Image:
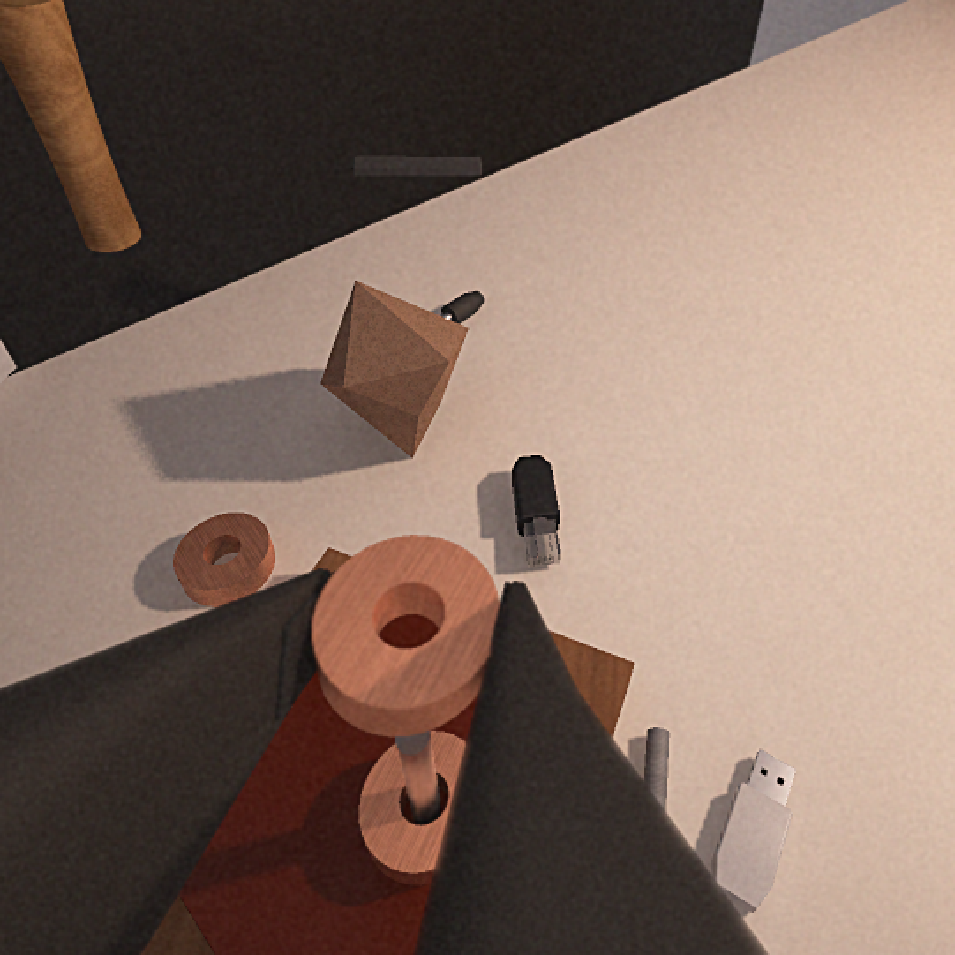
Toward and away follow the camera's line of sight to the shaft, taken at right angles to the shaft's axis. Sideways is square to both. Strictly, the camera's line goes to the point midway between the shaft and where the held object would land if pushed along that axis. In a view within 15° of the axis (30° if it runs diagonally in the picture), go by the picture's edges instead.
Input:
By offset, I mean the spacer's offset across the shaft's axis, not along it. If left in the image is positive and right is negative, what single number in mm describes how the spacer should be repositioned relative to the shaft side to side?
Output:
+2.1 mm

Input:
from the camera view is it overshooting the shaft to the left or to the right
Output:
to the right

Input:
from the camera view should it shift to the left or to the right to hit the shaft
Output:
to the left

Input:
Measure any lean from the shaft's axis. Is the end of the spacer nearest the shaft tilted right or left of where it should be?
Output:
left
